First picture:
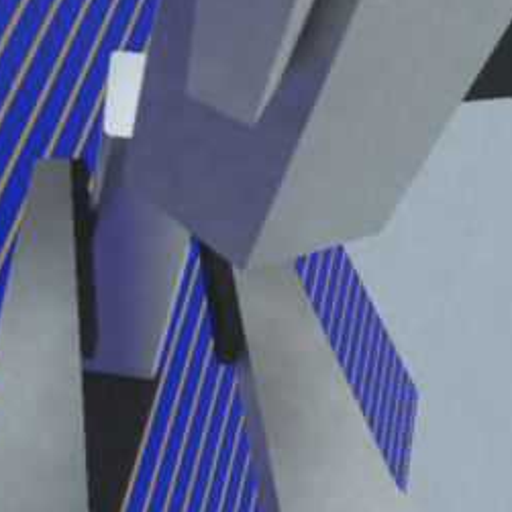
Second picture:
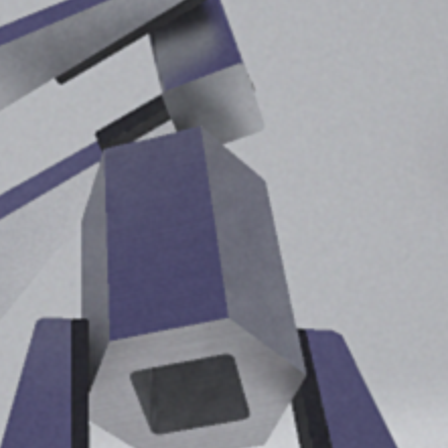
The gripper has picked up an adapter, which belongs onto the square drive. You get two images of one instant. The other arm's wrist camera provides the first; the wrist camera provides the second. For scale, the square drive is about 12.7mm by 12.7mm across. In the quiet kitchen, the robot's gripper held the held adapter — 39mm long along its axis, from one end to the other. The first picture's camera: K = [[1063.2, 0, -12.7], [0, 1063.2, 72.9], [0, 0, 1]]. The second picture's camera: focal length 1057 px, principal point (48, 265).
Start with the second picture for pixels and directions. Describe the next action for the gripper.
Tilt the adapter's tail end 4 deg right, pivoting on its leading end. Turn it 5 deg counterclockwise, as seen from its tail end. Shift the adapter 9.5 mm right and 9.8 mm towards the camera. Then slide it straight on.
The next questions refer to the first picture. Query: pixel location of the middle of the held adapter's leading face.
(254, 148)
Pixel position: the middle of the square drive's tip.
(163, 97)
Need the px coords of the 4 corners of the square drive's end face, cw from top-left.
(111, 50), (220, 62), (220, 148), (103, 134)
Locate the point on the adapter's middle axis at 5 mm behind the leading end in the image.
(265, 120)
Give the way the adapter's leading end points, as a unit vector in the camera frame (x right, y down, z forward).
[-0.01, 0.61, 0.79]
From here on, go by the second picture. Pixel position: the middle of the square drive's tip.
(214, 111)
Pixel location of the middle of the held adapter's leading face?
(171, 200)
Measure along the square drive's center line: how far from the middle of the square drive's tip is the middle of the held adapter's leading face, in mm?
5.7 mm
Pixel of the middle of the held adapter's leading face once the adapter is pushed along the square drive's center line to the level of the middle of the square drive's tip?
(166, 178)
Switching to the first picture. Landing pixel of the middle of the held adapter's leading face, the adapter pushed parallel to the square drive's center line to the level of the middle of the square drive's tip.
(244, 181)
